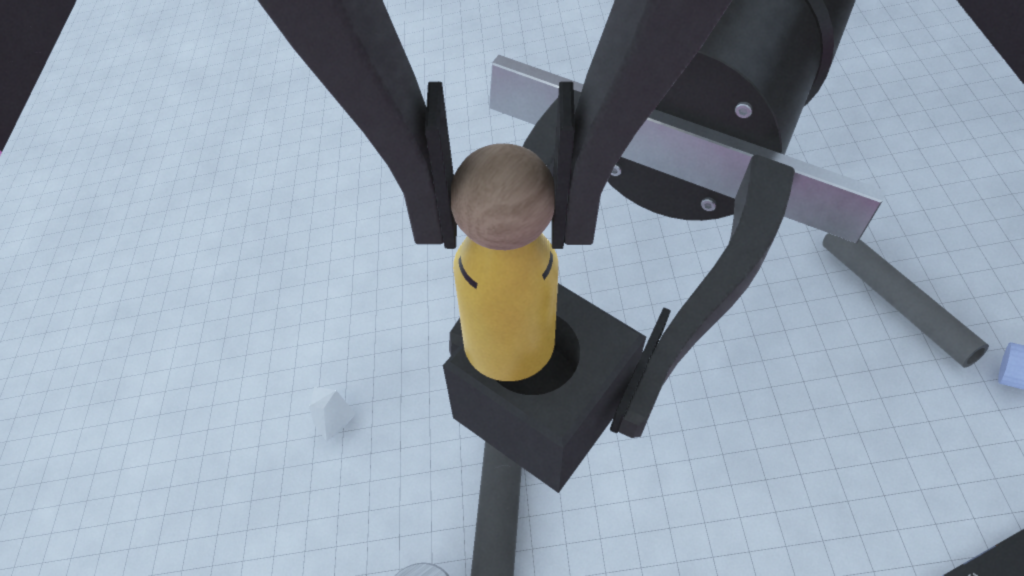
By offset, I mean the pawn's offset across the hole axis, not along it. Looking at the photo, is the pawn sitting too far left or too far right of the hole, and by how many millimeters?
Too far left, 5 mm
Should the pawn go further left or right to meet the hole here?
right
